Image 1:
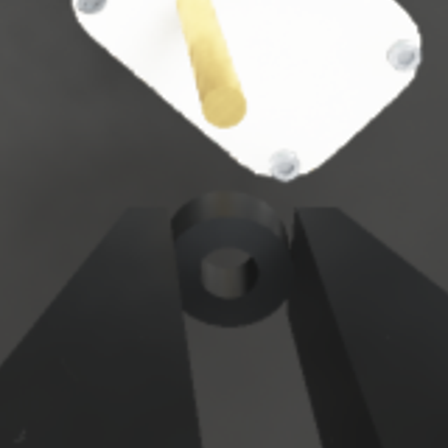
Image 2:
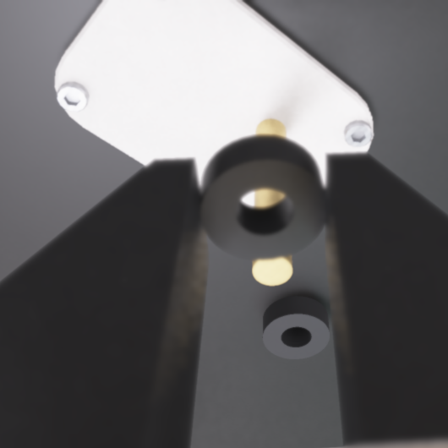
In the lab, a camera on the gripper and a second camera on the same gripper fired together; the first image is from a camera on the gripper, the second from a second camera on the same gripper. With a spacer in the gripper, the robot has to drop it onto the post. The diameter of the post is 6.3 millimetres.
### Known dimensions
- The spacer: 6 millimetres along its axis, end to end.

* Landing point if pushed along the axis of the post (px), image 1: (223, 232)
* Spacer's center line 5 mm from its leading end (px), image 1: (228, 266)
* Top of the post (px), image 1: (224, 108)
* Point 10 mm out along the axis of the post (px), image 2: (273, 317)
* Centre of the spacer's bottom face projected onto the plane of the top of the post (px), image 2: (262, 172)
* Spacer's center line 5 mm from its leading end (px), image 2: (264, 206)
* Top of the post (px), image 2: (272, 271)
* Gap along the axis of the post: 0.0028 m
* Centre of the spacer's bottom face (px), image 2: (262, 184)
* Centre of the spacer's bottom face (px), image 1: (225, 244)
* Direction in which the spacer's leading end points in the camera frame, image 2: [-0.14, -0.63, 0.77]
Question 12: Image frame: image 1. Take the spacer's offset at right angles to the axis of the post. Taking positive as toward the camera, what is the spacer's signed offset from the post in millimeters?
-18.6 mm
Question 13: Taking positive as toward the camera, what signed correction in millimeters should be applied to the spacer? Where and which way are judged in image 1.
+18.6 mm
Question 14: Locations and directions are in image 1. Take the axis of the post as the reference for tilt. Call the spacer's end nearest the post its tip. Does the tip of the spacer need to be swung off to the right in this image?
No.
